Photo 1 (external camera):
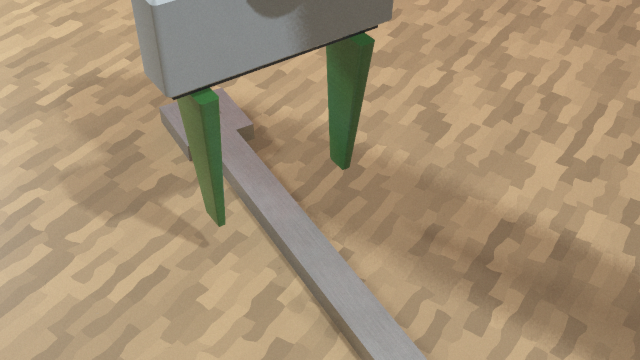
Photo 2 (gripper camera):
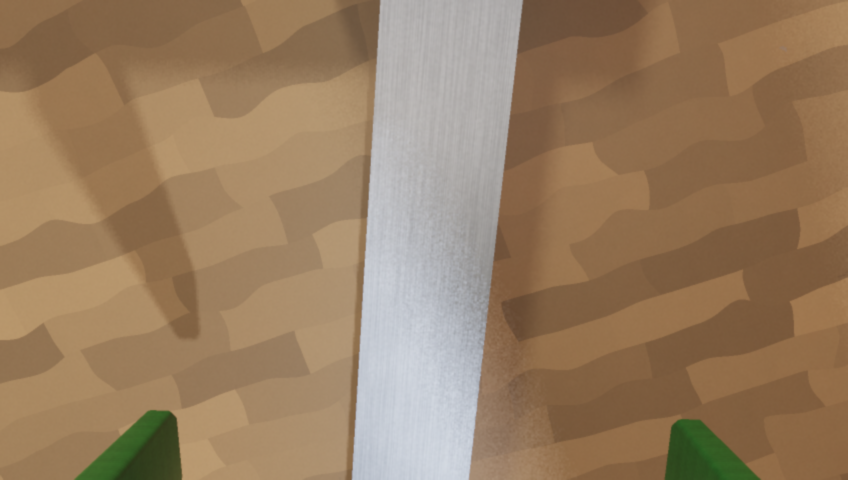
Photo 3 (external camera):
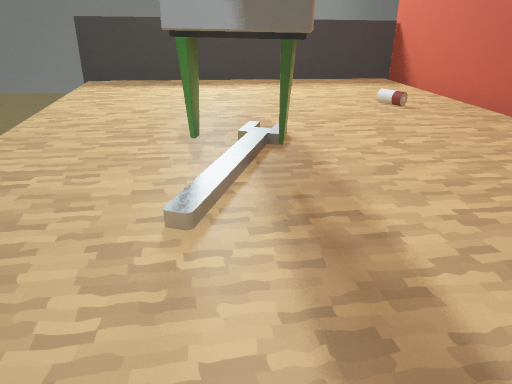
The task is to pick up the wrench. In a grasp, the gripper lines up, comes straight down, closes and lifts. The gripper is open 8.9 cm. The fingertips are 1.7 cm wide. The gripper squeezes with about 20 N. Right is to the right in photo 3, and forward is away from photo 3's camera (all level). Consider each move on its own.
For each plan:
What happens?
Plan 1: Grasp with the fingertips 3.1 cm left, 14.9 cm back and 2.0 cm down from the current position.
A finger catches its edge, and pushes it aside.
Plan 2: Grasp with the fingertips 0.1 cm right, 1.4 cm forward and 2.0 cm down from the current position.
It's held firmly, and lifts cleanly.
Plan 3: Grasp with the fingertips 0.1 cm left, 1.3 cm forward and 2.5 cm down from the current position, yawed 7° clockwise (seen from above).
It's held firmly, and lifts cleanly.
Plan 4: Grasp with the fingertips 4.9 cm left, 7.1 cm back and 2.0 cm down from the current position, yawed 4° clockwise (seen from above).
It swings in the fingers, since they grip too far from its center of mass.
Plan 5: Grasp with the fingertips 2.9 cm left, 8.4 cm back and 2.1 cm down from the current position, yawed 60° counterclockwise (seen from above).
A finger hits the wrench on the way in.
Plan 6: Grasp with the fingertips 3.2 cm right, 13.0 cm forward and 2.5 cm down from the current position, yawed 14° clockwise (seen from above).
It swings in the fingers, since they grip too far from its center of mass.
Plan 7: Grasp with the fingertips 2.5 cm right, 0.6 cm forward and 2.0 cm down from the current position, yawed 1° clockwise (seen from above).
It's held firmly, and lifts cleanly.
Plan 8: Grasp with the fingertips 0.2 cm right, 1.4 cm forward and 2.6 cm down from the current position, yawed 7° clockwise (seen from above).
It's held firmly, and lifts cleanly.
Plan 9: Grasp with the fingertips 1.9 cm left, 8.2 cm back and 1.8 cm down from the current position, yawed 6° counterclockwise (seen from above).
It swings in the fingers, since they grip too far from its center of mass.
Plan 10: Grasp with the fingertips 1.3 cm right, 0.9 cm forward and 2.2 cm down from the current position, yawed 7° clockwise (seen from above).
It's held firmly, and lifts cleanly.
